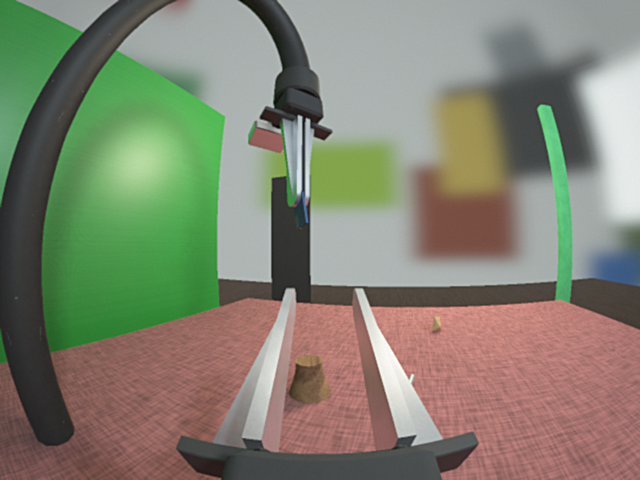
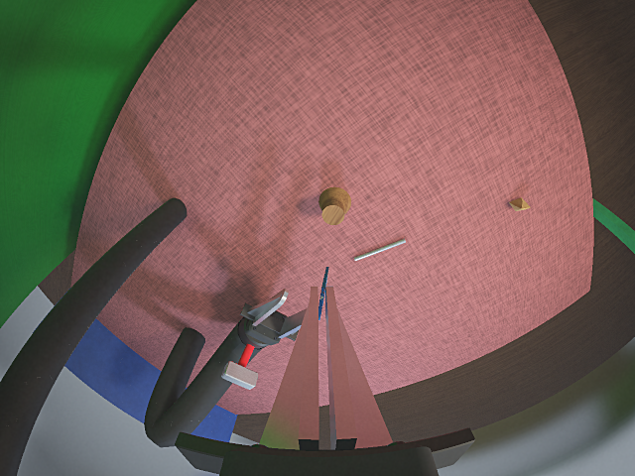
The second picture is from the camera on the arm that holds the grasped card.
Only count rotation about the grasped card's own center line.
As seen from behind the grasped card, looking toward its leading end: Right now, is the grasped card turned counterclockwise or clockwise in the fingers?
Clockwise
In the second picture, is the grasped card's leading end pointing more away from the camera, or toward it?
Away
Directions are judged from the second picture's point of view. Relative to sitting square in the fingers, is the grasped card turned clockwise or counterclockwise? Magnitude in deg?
Clockwise, 7.0°
